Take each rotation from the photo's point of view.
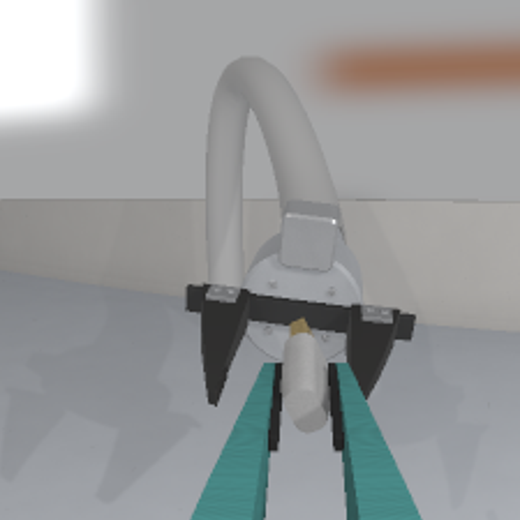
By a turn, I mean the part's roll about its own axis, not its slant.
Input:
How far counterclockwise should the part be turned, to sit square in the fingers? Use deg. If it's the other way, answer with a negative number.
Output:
-25
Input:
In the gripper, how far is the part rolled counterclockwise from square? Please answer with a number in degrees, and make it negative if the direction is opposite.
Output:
25
